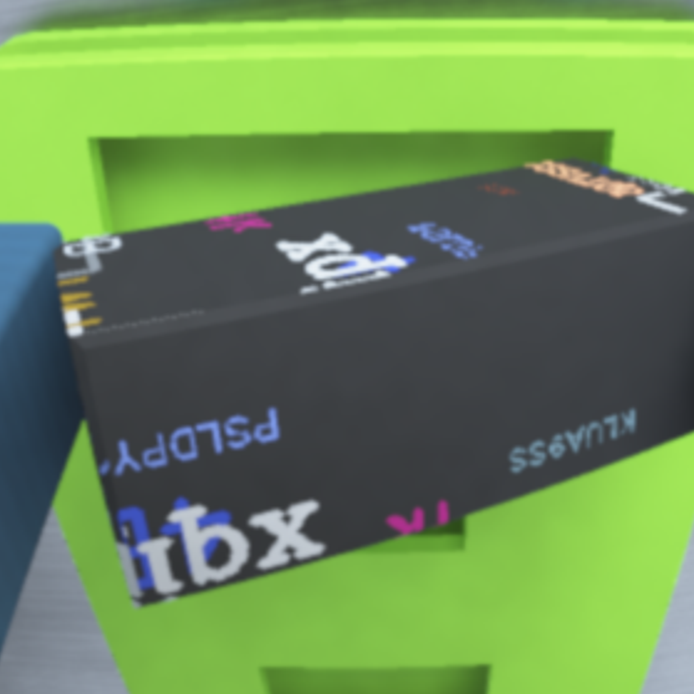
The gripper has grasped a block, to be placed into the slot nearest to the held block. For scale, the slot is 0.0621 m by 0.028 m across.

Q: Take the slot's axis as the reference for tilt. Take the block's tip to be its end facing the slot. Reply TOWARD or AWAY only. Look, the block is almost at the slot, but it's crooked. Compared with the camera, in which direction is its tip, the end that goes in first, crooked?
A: AWAY
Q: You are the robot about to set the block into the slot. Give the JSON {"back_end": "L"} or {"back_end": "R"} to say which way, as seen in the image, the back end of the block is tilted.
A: {"back_end": "R"}
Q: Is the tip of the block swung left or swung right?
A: It's swung left.
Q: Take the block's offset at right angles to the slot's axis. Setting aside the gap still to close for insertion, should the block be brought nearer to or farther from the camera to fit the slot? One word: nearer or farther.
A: farther
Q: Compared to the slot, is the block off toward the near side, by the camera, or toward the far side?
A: Toward the near side, 1 mm.
